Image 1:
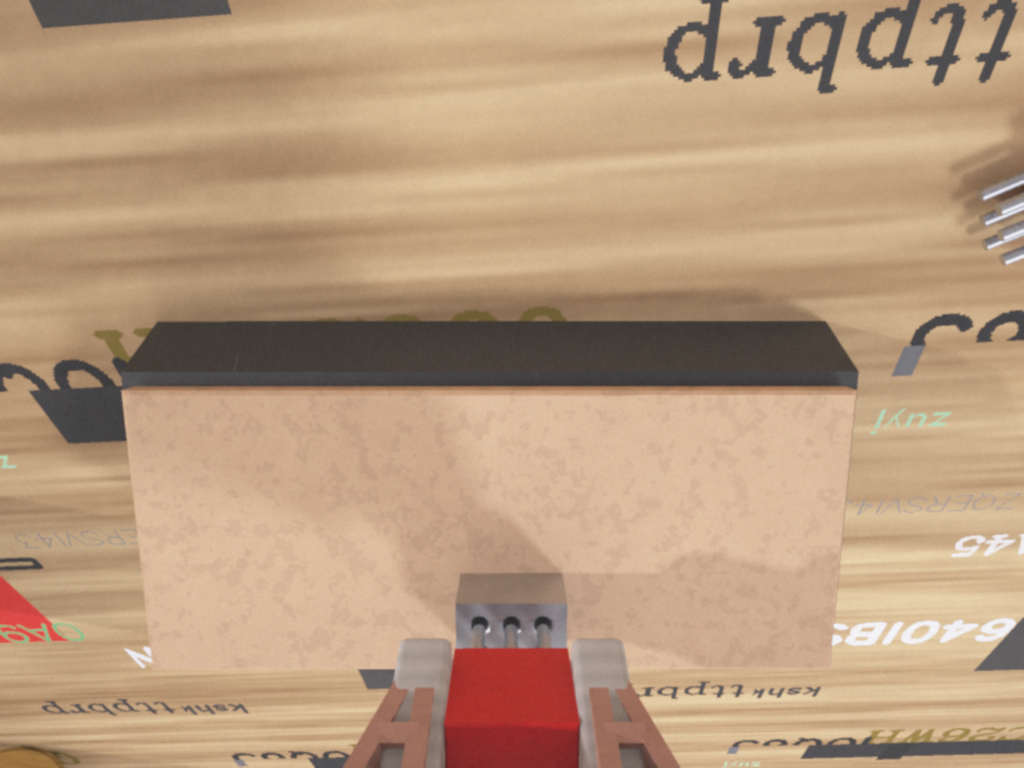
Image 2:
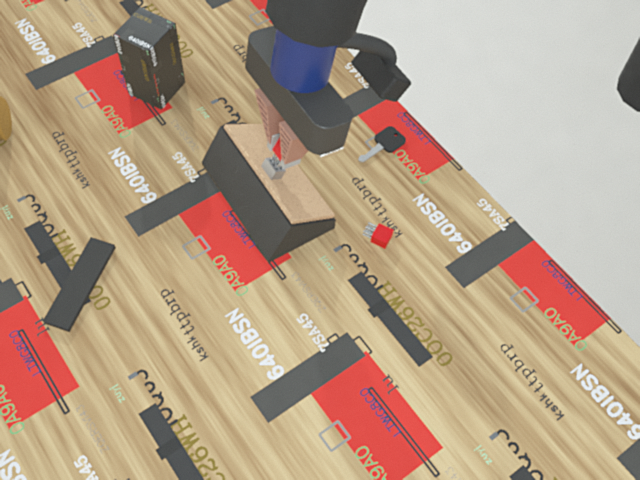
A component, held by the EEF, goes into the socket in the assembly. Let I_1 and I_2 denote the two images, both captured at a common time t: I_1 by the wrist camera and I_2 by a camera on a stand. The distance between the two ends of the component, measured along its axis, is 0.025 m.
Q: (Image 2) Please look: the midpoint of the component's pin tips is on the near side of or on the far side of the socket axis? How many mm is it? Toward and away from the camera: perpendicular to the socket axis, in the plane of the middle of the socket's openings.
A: far side, 0.1 mm
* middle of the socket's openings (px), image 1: [511, 640]
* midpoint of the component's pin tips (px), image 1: [510, 644]
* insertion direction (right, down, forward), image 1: [0.00, -0.18, 0.98]
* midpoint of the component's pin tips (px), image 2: [276, 163]
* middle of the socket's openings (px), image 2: [275, 164]
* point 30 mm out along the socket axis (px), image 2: [290, 139]
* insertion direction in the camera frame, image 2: [-0.47, 0.66, 0.59]
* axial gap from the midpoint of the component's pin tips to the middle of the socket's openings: 1.4 mm
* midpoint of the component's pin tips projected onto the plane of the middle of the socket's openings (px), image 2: [276, 164]
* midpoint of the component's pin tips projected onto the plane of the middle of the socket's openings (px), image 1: [510, 639]
